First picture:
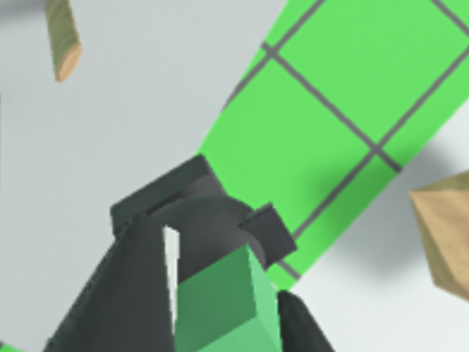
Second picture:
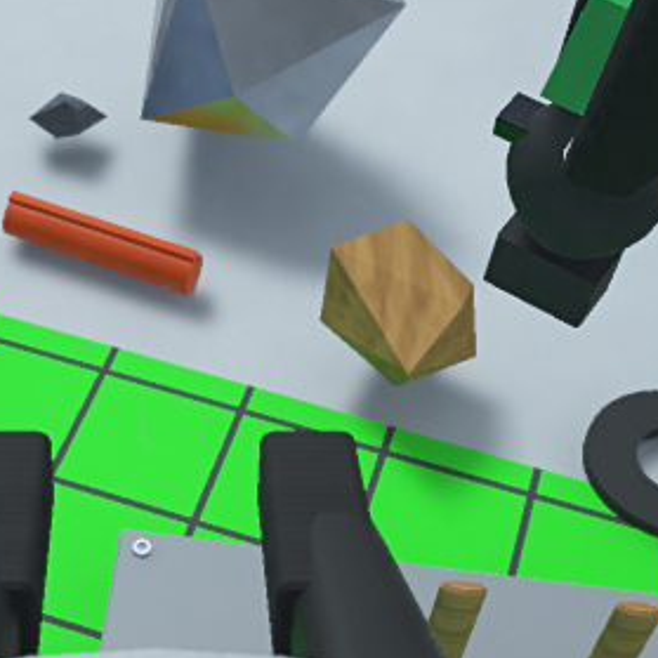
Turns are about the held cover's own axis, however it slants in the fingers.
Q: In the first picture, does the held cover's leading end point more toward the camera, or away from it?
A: Away

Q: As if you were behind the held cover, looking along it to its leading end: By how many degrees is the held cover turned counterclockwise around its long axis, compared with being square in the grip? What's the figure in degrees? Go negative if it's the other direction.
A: -29

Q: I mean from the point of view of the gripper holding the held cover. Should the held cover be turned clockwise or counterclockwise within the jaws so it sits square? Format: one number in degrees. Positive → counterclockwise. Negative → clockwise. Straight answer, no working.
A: 29
